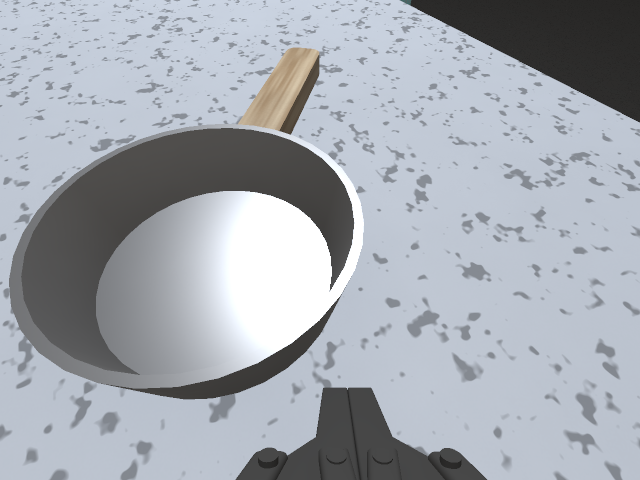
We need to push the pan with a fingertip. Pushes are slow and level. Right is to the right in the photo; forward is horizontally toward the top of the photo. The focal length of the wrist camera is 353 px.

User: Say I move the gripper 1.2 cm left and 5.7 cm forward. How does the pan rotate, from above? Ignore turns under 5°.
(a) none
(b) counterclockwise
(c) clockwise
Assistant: b

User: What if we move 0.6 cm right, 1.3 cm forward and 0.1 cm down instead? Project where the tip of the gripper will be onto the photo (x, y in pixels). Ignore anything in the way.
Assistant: (363, 363)
